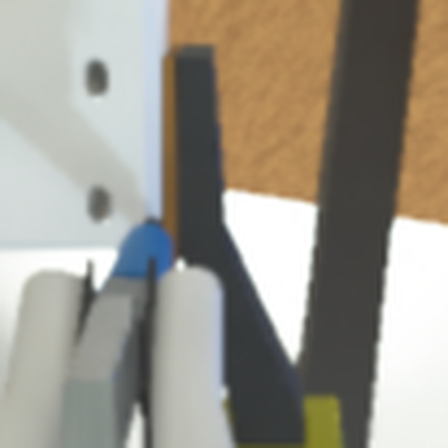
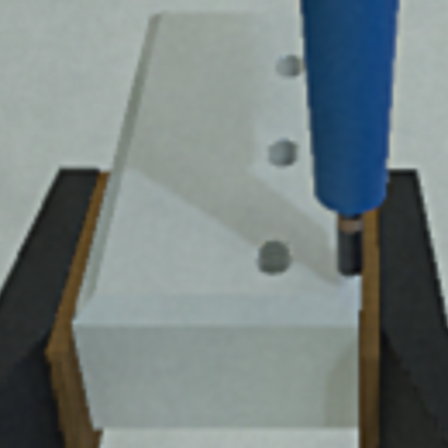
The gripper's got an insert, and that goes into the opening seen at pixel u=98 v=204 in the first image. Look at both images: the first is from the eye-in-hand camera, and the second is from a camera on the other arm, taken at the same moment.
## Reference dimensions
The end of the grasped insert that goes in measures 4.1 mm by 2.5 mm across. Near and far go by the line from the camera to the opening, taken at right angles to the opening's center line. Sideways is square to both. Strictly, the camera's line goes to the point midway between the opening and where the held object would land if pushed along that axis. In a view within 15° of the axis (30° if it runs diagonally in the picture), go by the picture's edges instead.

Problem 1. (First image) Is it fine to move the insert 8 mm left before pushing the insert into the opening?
Yes. It's already straight, so go ahead.
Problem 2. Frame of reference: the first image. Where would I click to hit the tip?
[152, 231]
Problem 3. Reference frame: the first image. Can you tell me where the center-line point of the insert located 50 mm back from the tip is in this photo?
[112, 365]
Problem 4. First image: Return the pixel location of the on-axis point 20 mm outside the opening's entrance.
[79, 246]
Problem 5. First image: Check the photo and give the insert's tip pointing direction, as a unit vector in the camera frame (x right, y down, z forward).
[0.03, -0.26, 0.96]
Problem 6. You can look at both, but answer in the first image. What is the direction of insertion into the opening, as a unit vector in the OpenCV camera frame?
[0.03, -0.26, 0.96]
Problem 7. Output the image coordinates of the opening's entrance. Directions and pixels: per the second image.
[274, 257]
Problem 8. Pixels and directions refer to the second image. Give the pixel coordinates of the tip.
[350, 262]
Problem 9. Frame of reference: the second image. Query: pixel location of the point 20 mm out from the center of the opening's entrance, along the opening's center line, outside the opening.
[264, 75]
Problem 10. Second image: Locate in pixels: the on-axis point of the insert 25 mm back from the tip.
[349, 21]
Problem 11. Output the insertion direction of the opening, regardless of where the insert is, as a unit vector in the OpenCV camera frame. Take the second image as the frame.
[-0.02, 0.76, 0.65]
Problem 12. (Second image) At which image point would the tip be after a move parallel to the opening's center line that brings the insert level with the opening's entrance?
[350, 278]
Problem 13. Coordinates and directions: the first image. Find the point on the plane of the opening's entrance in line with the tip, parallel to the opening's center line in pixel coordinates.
[153, 227]
